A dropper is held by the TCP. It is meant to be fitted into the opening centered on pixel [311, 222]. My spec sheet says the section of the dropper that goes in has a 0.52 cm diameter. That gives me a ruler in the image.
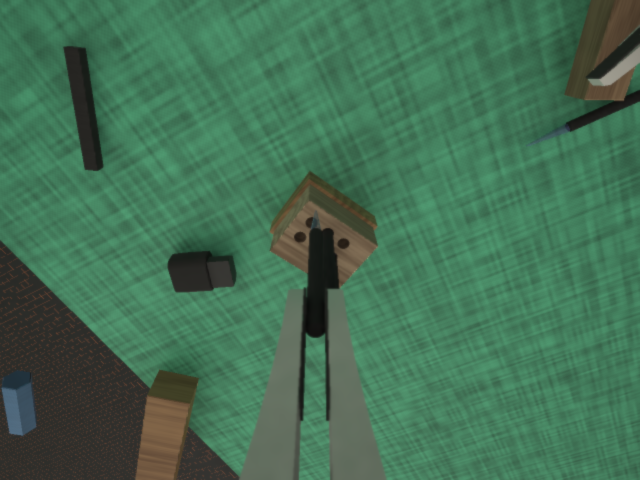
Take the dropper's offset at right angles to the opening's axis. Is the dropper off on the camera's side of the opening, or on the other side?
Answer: the camera's side
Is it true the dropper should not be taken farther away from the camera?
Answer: No
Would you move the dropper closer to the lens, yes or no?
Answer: No
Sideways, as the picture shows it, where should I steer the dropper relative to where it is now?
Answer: Further left
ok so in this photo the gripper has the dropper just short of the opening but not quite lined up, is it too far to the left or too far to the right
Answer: too far to the right
